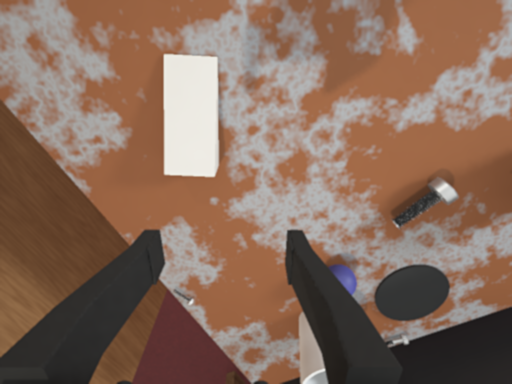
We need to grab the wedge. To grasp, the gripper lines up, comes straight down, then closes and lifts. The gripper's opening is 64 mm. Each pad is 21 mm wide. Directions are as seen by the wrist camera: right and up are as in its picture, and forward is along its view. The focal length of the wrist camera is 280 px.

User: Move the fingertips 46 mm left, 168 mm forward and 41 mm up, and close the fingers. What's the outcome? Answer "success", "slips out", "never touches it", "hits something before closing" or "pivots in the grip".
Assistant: never touches it

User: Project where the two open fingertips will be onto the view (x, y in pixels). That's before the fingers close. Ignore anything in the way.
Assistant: (171, 180) and (228, 181)
